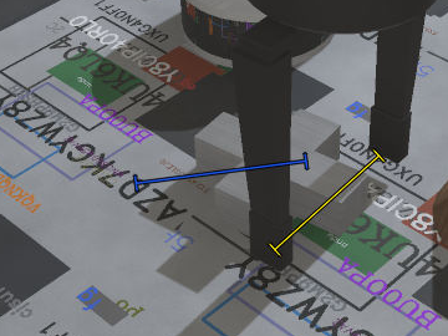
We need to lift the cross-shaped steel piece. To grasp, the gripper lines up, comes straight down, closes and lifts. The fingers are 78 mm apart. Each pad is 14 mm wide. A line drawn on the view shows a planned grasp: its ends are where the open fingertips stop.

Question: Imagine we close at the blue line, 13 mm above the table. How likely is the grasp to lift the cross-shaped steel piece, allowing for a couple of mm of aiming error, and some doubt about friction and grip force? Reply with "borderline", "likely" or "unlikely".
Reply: unlikely
